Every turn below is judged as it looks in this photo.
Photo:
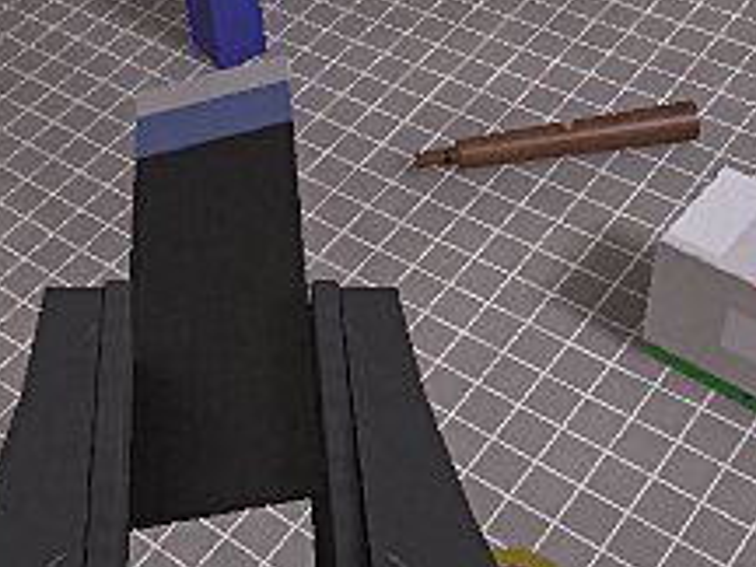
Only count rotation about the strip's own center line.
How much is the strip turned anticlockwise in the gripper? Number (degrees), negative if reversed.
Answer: 18
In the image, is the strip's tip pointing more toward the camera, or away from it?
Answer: away
